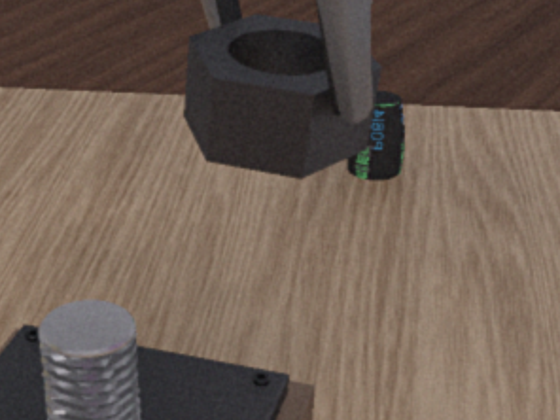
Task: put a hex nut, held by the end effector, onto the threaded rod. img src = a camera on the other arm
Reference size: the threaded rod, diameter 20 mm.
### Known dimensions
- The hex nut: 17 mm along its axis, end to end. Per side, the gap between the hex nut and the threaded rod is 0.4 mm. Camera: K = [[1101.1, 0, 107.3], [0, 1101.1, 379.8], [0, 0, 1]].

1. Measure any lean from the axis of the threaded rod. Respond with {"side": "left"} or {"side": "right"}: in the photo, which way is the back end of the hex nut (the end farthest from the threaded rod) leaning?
{"side": "right"}

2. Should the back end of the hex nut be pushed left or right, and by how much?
Left, 4°

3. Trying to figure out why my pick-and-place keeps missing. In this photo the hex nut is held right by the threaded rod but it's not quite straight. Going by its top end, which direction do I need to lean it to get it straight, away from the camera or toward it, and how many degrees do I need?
Away from the camera, 3°

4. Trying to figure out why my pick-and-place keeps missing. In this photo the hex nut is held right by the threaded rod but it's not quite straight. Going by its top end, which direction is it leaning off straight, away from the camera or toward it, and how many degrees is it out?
Toward the camera, 3°

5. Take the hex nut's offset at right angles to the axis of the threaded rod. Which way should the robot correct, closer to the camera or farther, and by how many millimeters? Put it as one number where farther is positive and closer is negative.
-24.7 mm

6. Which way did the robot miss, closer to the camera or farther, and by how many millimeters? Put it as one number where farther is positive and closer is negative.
+24.7 mm

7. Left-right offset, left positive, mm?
-37.1 mm
